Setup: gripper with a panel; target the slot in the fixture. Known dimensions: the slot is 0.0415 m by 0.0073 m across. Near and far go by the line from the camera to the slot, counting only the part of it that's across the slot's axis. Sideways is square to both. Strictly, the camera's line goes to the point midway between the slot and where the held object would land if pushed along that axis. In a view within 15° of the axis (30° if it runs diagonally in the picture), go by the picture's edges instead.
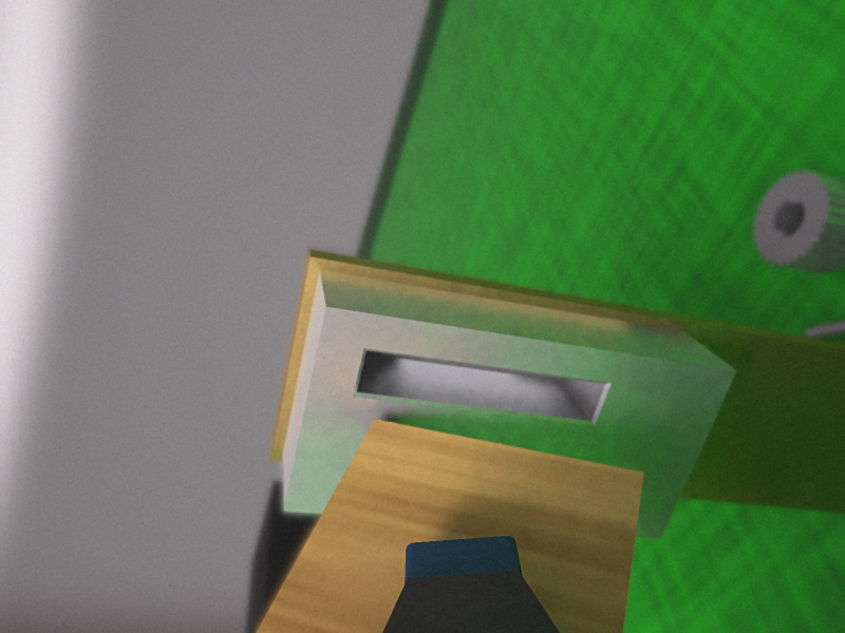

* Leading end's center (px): [500, 456]
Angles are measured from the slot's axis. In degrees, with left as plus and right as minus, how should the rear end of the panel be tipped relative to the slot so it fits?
-35°
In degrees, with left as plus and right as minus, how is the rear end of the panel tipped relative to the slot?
+35°
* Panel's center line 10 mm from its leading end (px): [482, 510]
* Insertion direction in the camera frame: [-0.19, -0.38, 0.90]
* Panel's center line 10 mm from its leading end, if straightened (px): [523, 498]
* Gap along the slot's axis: 12.2 mm
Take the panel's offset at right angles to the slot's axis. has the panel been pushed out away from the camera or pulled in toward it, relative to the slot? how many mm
pushed out away from the camera, 3.4 mm
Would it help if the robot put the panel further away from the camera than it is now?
No
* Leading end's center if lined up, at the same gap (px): [510, 429]
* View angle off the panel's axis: 51°
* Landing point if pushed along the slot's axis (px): [478, 413]
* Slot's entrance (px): [486, 389]
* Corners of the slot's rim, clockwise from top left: [366, 352], [606, 385], [592, 422], [356, 393]
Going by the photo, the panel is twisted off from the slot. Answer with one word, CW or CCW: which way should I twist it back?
CW
